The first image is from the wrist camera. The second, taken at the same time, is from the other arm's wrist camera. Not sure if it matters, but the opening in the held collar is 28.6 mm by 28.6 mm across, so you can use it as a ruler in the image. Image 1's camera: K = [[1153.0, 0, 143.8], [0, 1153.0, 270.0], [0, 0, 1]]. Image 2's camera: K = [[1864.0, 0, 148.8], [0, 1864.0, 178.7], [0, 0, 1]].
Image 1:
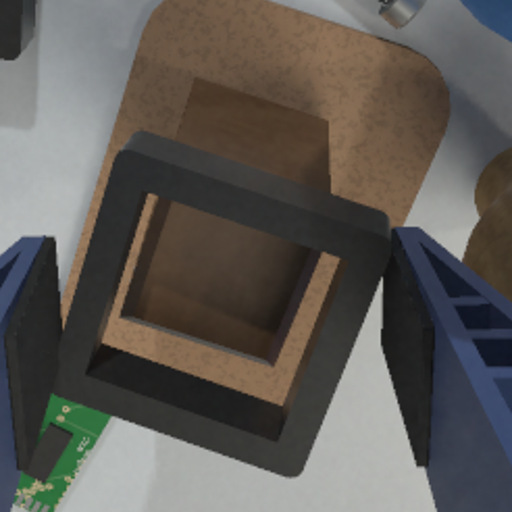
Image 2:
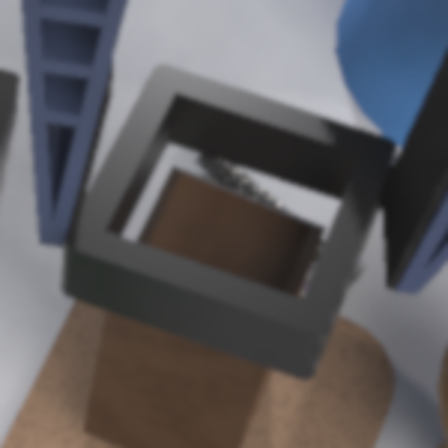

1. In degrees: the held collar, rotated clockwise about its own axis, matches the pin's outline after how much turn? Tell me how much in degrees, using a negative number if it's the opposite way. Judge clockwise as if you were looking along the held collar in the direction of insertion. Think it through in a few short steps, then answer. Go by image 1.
Across its leading end, its midline runs from (97, 247) to (346, 333)
Matched to the pin, that would run from (97, 246) to (345, 335)
So it's rolled about 1° anticlockwise
Final answer: 1
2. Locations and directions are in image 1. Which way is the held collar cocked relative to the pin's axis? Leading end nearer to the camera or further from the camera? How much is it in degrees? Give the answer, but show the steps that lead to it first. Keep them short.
If it were straight, the held collar would be seen about 28° from end-on
It's seen about 22° from end-on
Its tail end leans 28 - 22 = 6° nearer to the camera, so its leading end points further from the camera
Final answer: further, 6°
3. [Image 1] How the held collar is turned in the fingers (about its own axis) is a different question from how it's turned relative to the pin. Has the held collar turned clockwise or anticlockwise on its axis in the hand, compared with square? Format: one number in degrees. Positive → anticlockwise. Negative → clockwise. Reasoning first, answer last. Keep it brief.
Across its leading end, its midline runs from (97, 247) to (346, 333)
Square in the fingers, that would run from (92, 288) to (354, 292)
So it's rolled about 19° clockwise
Final answer: -19
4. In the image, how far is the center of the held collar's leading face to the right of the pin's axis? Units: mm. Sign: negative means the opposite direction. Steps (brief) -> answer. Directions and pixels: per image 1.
Leading end at (220, 290), pin at (221, 280)
Gap along the axis ≈ 3.3 mm
Pushed straight on, it lands at (222, 279)
Its miss has a component of 1.3 px to the right
Scale that way ≈ 6.79 px/mm
Offset = 1.3 / 6.79 = 0.2 mm
Final answer: 0.2
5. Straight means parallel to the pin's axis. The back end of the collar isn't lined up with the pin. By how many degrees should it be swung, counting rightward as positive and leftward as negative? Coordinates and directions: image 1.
+3°
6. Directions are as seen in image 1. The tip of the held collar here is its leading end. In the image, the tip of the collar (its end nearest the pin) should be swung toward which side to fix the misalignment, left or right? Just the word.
left
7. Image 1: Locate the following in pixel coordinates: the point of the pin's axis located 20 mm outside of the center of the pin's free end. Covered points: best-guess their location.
(210, 349)
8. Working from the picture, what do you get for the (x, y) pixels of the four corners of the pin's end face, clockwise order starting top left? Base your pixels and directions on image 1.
(173, 195), (314, 241), (265, 360), (132, 317)
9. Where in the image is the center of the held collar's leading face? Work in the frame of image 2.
(226, 241)
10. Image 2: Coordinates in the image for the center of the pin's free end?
(221, 253)
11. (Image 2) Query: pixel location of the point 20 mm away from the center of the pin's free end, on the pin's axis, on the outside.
(242, 179)
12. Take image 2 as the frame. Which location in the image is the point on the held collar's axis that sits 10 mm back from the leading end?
(234, 197)
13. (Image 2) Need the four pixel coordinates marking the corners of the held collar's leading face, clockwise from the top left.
(150, 112), (386, 191), (311, 385), (56, 294)
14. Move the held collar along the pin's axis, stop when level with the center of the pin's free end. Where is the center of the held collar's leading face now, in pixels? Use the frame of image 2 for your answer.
(223, 253)
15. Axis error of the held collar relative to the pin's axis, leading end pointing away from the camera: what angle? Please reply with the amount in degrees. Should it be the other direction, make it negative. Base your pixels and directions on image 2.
-6
